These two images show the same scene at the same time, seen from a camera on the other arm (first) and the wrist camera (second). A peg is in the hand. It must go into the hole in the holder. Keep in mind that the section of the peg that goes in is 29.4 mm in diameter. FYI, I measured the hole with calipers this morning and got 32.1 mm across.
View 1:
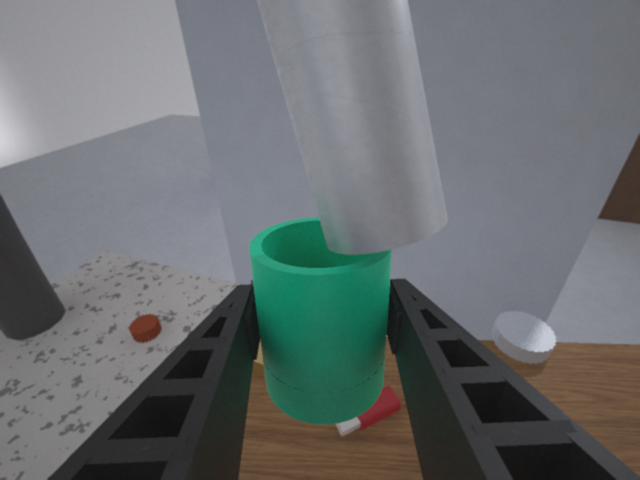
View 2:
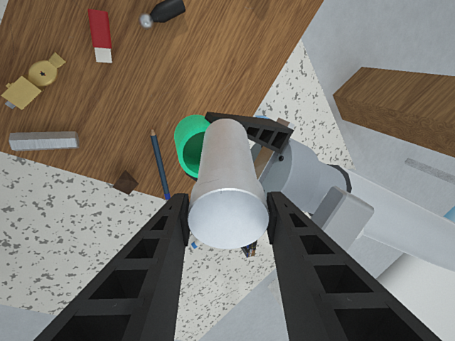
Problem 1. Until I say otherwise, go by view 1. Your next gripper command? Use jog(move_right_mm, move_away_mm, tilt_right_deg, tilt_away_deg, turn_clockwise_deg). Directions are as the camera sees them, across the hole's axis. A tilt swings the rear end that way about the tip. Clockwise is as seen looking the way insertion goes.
jog(-16.5, 4.9, 15, -7, 0)
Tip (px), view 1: (384, 230)
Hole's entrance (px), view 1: (320, 240)
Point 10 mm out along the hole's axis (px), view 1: (319, 204)
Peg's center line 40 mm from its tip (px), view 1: (343, 57)
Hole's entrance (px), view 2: (205, 153)
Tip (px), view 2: (225, 139)
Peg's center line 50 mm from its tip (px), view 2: (227, 181)
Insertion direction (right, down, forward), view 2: [-0.26, -0.39, 0.89]
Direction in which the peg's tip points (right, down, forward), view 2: [-0.02, -0.54, 0.84]
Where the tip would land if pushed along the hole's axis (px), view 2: (223, 137)
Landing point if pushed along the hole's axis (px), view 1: (383, 248)
